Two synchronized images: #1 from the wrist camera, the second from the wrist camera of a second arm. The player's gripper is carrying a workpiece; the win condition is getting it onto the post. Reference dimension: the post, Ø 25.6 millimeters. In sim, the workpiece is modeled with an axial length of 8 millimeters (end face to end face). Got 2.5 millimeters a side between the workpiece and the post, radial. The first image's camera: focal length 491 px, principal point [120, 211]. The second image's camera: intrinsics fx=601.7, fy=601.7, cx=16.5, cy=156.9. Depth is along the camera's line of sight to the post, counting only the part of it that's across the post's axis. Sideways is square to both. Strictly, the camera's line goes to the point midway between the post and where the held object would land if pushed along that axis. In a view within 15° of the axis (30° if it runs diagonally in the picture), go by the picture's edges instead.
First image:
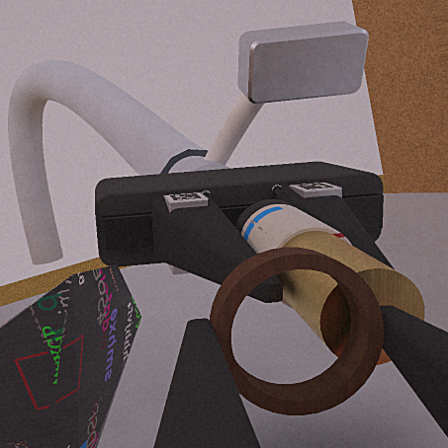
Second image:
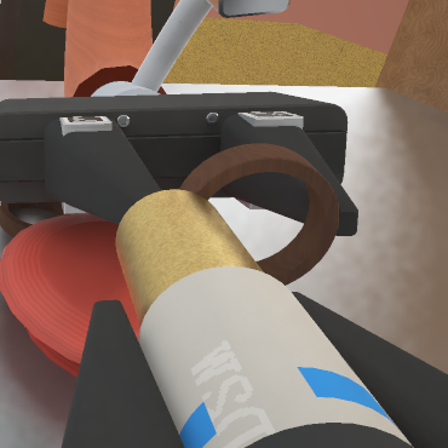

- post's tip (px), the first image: [372, 318]
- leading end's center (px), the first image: [287, 323]
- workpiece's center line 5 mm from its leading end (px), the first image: [294, 331]
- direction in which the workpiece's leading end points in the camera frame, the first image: [0.00, -0.11, 0.99]
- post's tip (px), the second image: [169, 239]
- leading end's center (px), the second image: [258, 229]
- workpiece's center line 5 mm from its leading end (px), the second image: [251, 219]
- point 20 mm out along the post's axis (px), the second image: [152, 205]
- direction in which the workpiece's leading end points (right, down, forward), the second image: [0.00, 0.41, -0.91]
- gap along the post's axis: 1.8 mm
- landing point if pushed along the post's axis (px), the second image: [261, 233]
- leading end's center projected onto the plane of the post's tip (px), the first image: [284, 320]
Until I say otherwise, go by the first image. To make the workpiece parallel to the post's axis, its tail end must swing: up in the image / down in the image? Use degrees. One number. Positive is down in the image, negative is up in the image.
3
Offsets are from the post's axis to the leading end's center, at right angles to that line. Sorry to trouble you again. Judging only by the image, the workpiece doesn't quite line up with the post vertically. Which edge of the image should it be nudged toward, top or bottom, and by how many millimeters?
Top, 15.3 mm
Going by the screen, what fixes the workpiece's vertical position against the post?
Bring it higher
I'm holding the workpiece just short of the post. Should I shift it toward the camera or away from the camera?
I should shift it away from the camera.
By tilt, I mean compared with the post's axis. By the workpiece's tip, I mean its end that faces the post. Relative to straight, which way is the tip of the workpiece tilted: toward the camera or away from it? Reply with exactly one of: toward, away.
away
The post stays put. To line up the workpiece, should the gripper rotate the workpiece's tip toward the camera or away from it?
Rotate the tip 4° toward the camera.
